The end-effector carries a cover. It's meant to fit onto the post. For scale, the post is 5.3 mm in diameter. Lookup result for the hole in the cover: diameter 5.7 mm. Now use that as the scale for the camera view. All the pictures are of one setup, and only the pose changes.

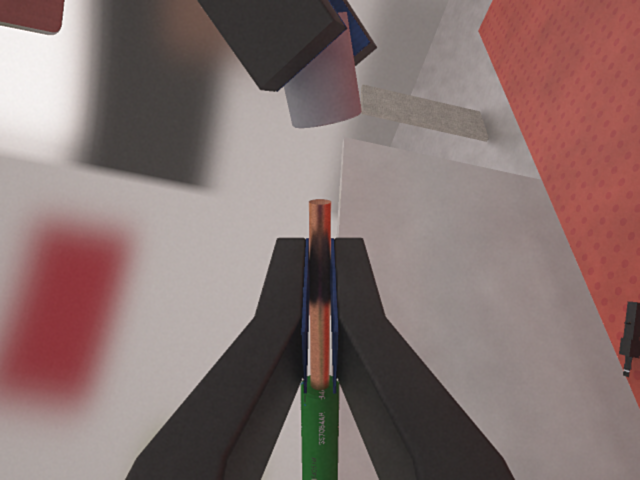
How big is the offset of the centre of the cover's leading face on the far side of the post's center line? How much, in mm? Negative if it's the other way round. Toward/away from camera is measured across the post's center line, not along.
0

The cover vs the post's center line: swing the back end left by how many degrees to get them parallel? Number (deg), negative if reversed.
-11

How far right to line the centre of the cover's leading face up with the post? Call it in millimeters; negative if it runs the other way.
-2

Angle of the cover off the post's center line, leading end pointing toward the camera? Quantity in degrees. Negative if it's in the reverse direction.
-5
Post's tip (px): (319, 201)
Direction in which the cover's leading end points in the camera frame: [0.20, 0.89, 0.41]

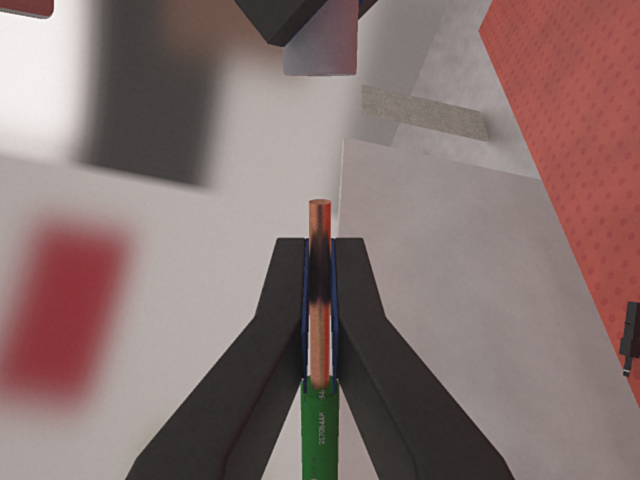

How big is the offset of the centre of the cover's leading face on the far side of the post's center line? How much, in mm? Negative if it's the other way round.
0

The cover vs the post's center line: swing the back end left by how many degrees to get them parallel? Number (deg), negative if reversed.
0

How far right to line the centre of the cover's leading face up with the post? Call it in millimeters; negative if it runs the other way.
0

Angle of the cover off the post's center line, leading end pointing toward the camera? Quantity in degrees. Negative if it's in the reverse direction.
0
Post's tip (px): (319, 201)
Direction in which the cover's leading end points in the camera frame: [0.00, 0.94, 0.33]

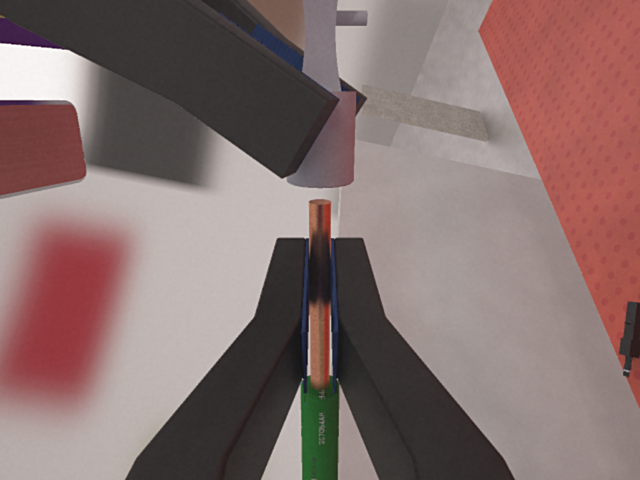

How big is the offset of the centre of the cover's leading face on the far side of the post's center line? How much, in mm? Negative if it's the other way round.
0

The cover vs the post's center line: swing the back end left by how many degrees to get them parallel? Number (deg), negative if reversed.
0

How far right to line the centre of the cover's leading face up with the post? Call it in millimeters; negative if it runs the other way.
0

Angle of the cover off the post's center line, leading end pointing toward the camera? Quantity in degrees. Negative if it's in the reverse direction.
0
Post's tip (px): (319, 201)
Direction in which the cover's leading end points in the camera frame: [0.00, 0.94, 0.33]

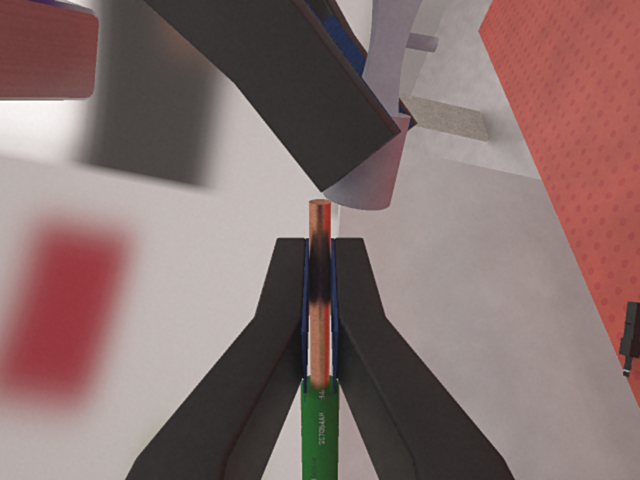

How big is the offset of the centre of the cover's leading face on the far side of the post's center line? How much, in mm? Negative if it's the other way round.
-3

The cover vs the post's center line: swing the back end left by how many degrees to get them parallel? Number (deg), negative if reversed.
9

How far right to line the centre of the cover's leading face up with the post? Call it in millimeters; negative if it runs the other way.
-8

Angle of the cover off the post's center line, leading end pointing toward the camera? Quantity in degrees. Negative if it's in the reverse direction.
-3
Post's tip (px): (319, 201)
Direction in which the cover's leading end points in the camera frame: [-0.16, 0.91, 0.38]

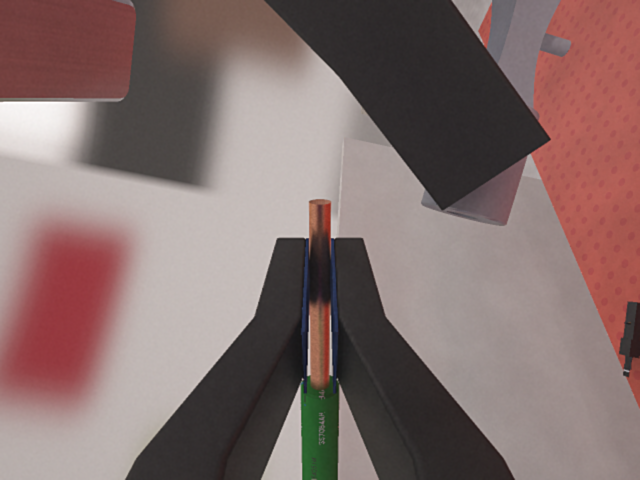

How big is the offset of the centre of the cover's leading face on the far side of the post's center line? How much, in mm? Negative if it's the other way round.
-17

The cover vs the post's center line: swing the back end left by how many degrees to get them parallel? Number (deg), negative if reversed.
13

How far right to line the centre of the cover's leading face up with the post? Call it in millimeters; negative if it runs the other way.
-29

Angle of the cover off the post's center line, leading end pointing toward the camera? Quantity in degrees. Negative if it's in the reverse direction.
17
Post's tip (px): (319, 201)
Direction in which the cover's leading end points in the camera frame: [-0.26, 0.96, 0.07]
